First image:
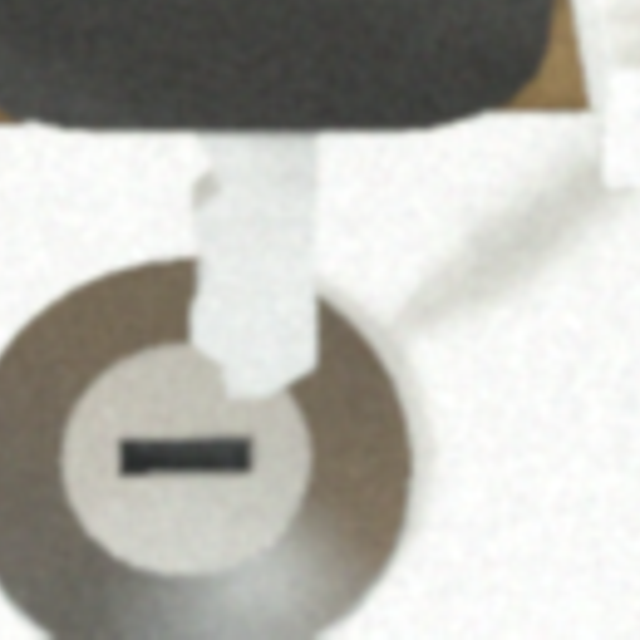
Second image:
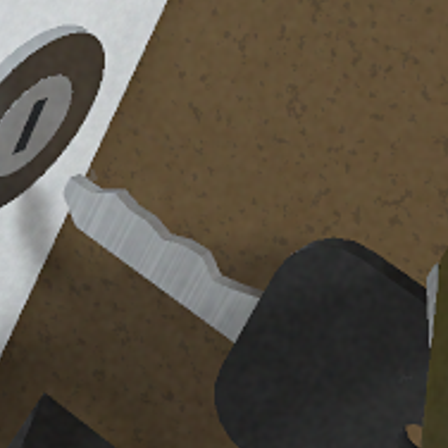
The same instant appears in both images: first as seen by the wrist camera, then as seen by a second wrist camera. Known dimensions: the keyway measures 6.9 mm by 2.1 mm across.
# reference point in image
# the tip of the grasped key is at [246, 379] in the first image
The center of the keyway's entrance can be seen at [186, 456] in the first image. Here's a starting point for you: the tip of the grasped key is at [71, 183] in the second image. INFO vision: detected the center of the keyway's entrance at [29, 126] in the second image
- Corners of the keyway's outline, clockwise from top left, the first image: [119, 439], [252, 435], [253, 474], [118, 477]
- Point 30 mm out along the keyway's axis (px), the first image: [177, 129]
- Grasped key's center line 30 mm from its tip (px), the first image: [246, 29]
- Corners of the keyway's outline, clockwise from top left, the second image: [35, 101], [47, 97], [24, 149], [11, 154]
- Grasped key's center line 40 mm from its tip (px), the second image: [382, 409]
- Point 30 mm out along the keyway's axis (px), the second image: [258, 291]
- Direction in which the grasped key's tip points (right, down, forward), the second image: [-0.82, -0.55, 0.17]
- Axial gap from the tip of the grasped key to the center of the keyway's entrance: 6.6 mm
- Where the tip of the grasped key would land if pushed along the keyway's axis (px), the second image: [23, 148]
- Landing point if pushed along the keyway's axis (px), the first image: [246, 443]
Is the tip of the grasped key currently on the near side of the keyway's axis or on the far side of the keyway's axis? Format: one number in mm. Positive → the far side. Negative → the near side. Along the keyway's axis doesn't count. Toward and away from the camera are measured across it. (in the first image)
0.6
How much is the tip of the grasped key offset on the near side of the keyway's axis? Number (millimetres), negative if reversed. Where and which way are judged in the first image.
-0.6
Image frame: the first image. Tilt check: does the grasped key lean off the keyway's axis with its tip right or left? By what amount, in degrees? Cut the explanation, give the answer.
0°
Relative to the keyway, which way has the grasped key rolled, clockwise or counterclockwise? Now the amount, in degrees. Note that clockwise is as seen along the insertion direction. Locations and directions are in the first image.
Clockwise, 1°
